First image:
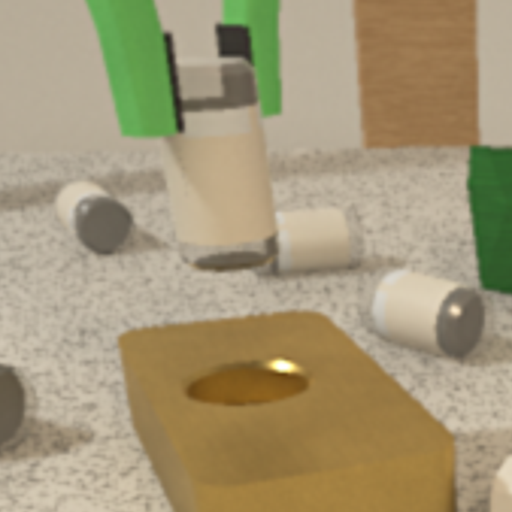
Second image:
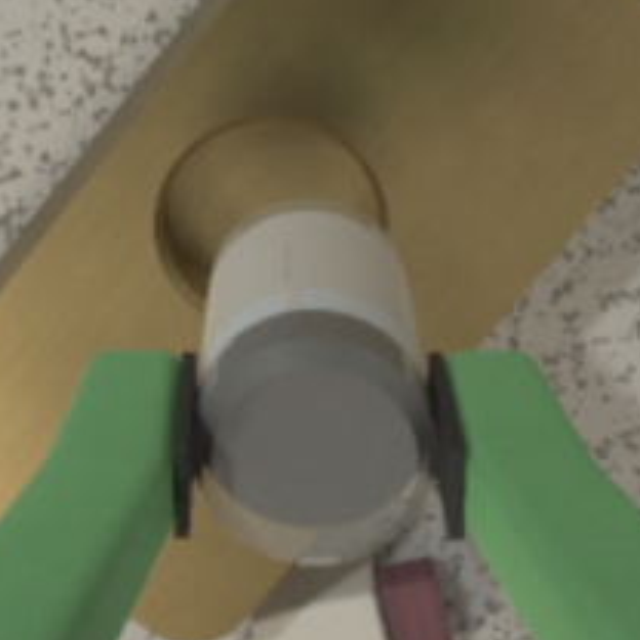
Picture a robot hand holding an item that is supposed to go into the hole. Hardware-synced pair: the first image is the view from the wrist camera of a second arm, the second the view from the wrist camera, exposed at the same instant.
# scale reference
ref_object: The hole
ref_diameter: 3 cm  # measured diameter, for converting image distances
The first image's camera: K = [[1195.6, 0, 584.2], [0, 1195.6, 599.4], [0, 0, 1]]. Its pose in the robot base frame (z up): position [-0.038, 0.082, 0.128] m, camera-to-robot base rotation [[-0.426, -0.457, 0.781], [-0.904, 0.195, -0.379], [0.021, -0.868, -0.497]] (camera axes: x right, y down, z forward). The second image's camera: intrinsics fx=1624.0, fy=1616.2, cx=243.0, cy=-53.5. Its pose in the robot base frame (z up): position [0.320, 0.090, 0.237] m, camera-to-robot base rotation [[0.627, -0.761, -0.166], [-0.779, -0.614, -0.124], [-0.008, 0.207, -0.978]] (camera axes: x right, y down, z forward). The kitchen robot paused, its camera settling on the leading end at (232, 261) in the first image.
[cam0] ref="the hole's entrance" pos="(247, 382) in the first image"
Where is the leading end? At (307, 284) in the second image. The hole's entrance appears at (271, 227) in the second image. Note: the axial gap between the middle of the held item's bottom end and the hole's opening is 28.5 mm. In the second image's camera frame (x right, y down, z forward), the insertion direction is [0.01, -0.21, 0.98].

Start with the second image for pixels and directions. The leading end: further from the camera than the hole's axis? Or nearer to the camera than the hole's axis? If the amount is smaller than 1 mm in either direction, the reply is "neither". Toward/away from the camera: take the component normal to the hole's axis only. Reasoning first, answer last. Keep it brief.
The second image: leading end at (307, 284), hole at (271, 227)
The first image: leading end at (232, 261), hole at (247, 382)
Let g be the gap along the axis, d the offset away from the second image's camera, and s the offset to the right in the second image
s ≈ 4.4 mm
In the second image it looks 7.0 mm out along the axis: 0.37 g + 0.93 d - 0.02 s = 7.0
In the first image it looks 28.8 mm out along the axis: 0.95 g - 0.21 d + 0.25 s = 28.8
Solving: g = 28.3 mm, d = -3.7 mm
Answer: nearer
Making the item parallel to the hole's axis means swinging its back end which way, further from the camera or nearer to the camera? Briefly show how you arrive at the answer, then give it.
Leading end at (307, 284)
30 mm back along its center line: (312, 395)
If it were straight, that would be at (317, 404)
The difference has a component of 8.7 px nearer to the camera
At about 8.92 px/mm, that's 8.7 / 8.92 = 1.0 mm
Its back end leans asin(1.0 / 30) = 2° that way, so its leading end points further from the camera
Answer: further
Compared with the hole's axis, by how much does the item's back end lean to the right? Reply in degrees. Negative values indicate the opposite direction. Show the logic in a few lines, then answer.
Leading end at (307, 284)
30 mm back along its center line: (312, 395)
If it were straight, that would be at (317, 404)
The difference has a component of 4.5 px to the left
At about 9.74 px/mm, that's 4.5 / 9.74 = 0.5 mm
Its back end leans asin(0.5 / 30) = 1° that way, so its leading end points to the right
Answer: -1
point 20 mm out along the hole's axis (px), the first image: (237, 302)
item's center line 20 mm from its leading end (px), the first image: (218, 175)
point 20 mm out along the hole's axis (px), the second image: (272, 286)
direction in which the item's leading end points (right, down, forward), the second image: [0.02, -0.18, 0.98]
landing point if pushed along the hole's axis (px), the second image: (301, 200)
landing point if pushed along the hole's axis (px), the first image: (246, 374)
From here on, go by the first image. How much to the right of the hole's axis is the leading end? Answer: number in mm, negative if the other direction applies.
-0.1
